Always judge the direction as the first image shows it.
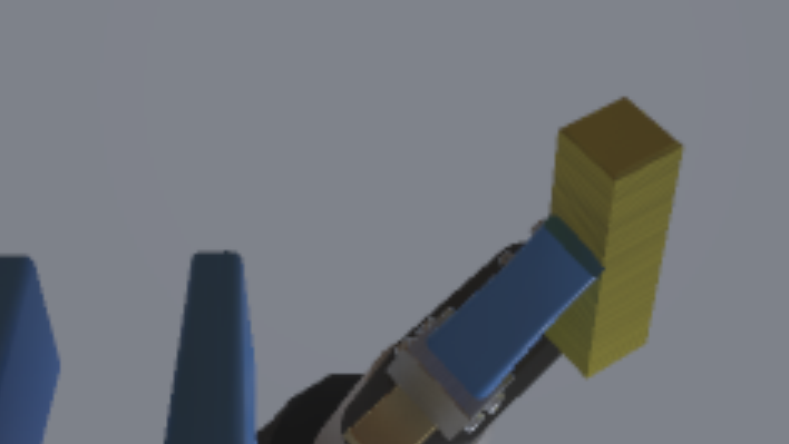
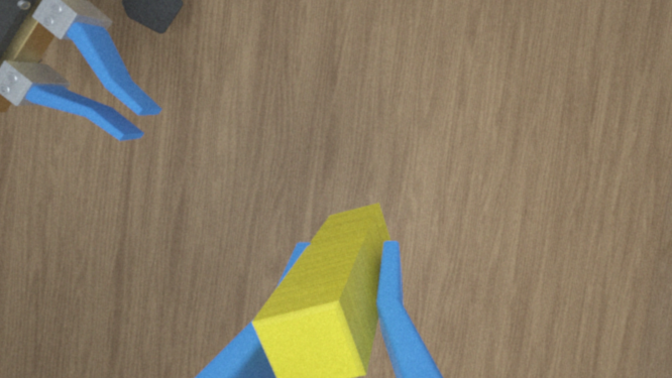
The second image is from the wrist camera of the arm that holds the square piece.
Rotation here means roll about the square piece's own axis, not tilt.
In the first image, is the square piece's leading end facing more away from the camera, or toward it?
toward
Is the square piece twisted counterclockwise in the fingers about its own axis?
no
